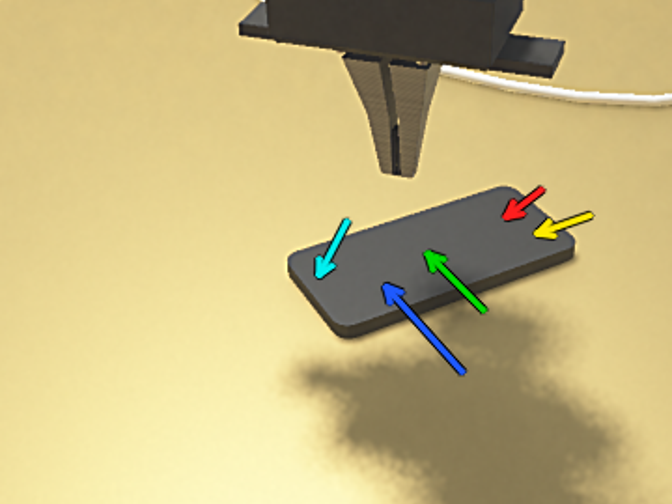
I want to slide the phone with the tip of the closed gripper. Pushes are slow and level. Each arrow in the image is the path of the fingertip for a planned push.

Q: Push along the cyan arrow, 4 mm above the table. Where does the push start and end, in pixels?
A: From [347, 221] to [318, 275]

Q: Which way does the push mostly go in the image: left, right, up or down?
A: down

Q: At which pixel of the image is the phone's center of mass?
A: [432, 256]

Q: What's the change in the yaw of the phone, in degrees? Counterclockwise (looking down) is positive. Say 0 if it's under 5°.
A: 17
